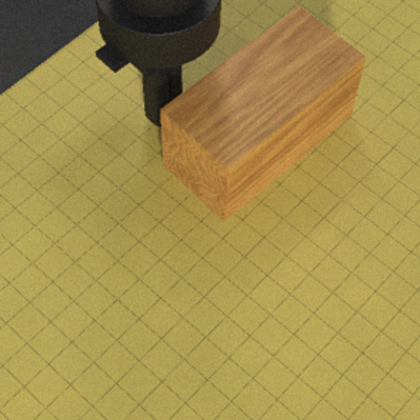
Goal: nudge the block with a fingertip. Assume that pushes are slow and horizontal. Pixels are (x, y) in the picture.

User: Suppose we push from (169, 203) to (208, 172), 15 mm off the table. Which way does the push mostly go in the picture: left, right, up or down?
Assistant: right

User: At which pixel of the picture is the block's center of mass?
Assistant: (262, 112)

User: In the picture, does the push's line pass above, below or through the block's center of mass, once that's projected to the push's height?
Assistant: Through it

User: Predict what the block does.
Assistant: It slides along with almost no turn.
